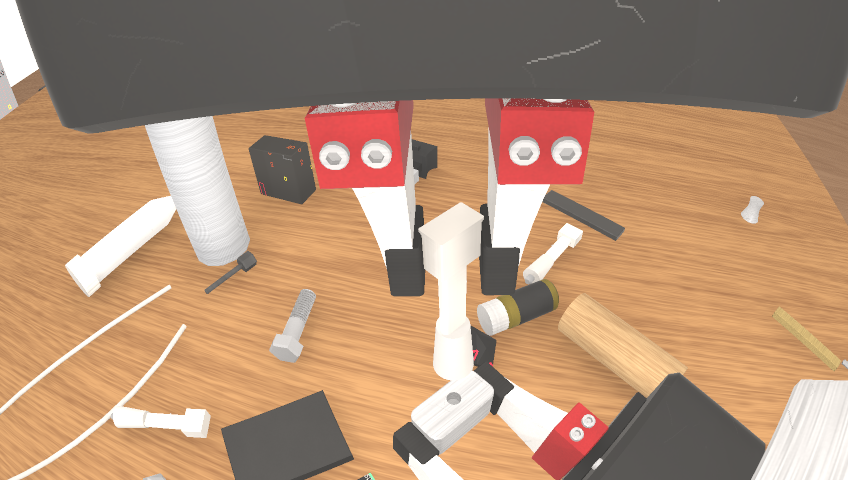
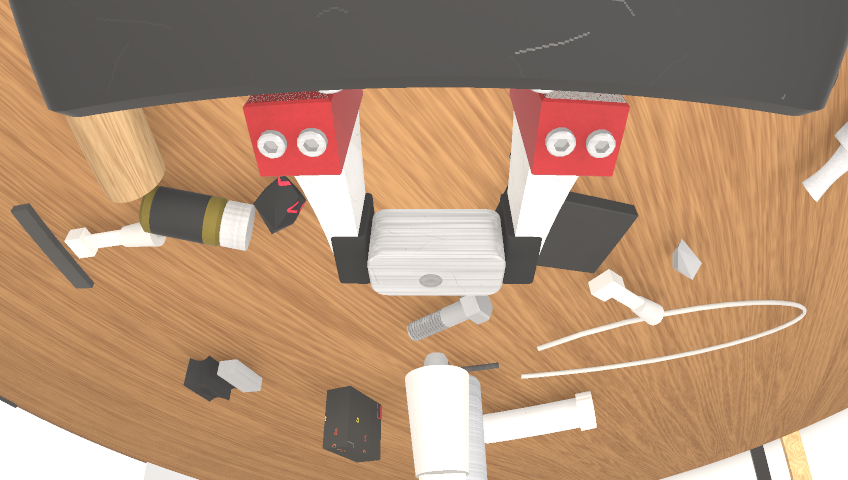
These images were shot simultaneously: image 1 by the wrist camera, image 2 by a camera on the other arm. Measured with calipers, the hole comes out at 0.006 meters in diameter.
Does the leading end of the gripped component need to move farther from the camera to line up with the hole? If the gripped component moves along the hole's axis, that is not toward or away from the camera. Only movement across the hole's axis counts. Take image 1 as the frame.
Yes
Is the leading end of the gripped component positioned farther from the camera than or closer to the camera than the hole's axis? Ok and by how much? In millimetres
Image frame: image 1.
Closer, 1 mm
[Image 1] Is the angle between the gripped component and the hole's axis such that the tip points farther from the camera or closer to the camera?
Farther
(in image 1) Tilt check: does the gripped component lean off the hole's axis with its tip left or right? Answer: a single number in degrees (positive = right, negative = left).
3
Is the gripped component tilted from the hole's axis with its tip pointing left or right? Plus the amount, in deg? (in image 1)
Right, 3°
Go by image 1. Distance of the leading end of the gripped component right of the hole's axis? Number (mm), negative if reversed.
-1
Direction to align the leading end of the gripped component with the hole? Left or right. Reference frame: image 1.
Right
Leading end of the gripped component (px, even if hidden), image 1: [453, 371]
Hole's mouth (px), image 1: [453, 398]
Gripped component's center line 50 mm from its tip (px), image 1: [452, 278]
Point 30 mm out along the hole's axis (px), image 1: [457, 356]
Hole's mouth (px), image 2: [430, 280]
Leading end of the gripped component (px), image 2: [435, 356]
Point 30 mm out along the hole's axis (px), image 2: [429, 389]
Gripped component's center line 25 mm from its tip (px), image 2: [441, 461]
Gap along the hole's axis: 21 mm
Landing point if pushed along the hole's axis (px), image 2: [436, 281]
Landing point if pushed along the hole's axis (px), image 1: [450, 400]
